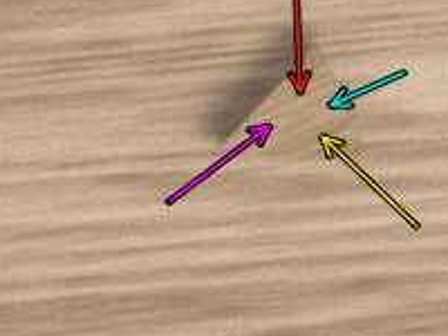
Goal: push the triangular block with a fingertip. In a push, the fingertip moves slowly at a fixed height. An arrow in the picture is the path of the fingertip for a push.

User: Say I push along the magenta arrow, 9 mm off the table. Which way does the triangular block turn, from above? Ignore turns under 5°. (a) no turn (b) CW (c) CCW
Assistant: b
